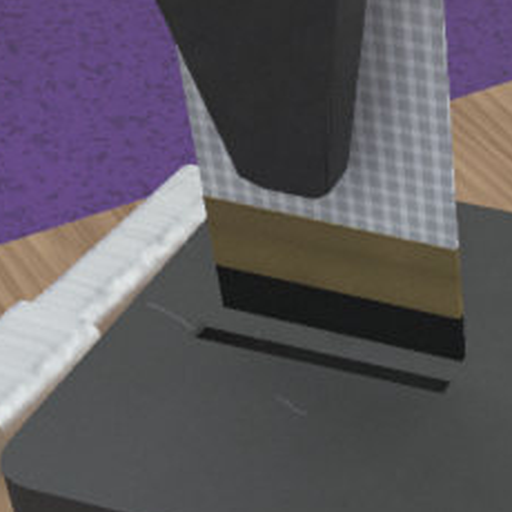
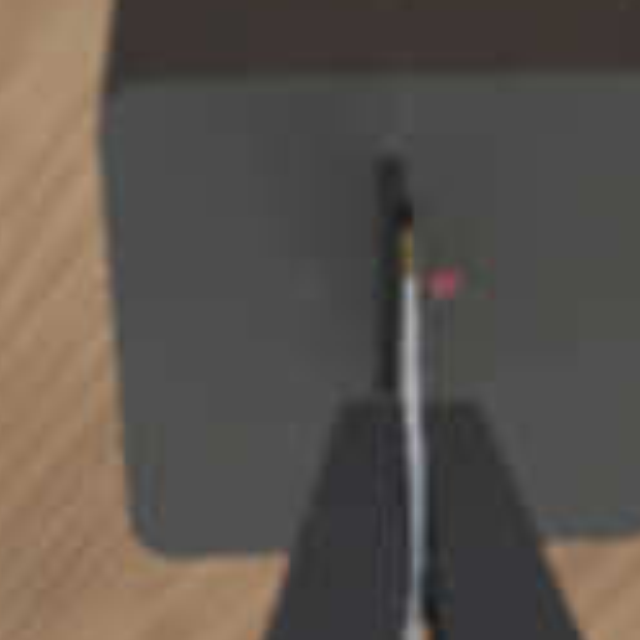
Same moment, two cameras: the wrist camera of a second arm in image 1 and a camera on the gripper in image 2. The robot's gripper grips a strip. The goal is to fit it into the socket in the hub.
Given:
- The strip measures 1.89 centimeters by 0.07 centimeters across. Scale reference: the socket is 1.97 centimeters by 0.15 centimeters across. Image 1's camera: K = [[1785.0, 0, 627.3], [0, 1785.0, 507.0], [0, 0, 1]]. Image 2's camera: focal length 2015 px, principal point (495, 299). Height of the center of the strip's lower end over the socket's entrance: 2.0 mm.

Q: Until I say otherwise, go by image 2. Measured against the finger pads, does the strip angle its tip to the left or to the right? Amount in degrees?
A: 0°
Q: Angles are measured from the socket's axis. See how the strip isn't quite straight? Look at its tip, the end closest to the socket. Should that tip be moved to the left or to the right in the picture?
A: Left
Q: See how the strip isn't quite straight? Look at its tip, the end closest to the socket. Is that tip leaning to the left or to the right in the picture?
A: Right
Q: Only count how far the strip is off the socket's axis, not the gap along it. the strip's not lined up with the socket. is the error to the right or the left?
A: to the right
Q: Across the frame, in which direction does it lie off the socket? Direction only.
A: right
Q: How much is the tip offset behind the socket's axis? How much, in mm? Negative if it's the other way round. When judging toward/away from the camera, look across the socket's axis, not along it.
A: 2
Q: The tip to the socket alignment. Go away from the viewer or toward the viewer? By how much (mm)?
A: 2 mm toward
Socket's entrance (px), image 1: (321, 356)
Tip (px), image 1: (343, 331)
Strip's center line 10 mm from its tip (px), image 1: (329, 219)
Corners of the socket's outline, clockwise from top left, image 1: (204, 323), (450, 378), (442, 390), (195, 334)
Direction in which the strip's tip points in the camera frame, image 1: [-0.02, 0.70, 0.72]
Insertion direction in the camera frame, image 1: [-0.03, 0.73, 0.68]
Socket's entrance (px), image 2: (389, 282)
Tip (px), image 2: (405, 314)
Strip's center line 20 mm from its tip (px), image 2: (411, 493)
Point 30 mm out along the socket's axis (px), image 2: (423, 556)
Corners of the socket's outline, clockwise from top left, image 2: (379, 161), (401, 160), (399, 396), (378, 396)
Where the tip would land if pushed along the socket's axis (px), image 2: (403, 299)
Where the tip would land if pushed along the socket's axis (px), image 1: (345, 352)
